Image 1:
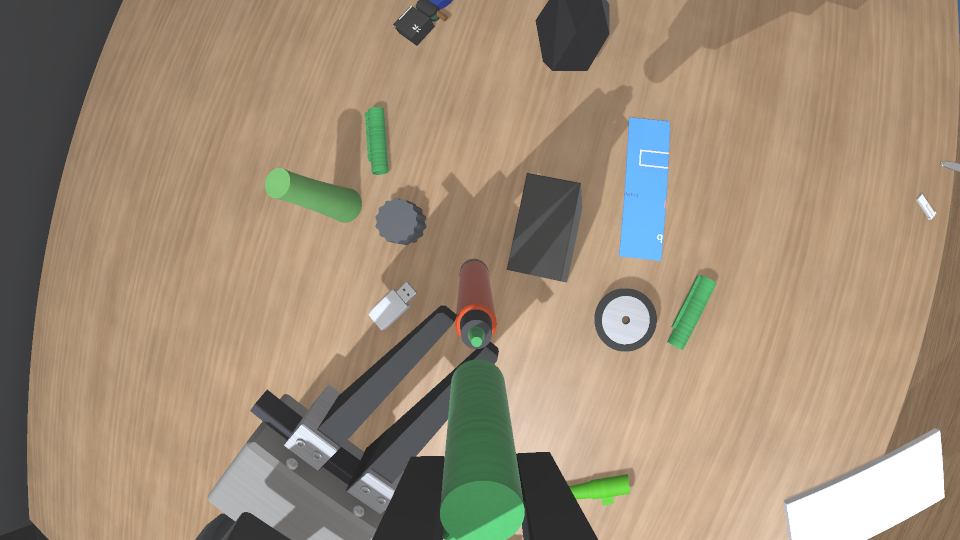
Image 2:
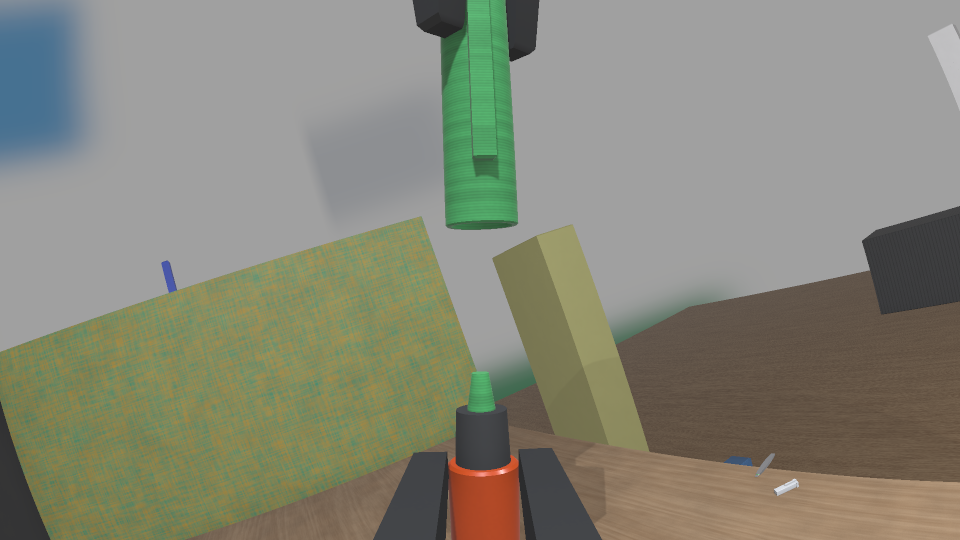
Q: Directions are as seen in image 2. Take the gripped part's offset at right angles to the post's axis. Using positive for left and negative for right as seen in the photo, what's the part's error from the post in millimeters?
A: -1.3 mm
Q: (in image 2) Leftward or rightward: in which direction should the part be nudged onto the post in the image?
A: Leftward
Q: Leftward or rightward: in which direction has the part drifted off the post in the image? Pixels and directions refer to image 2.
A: Rightward
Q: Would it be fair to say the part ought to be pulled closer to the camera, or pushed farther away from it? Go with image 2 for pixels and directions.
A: pushed
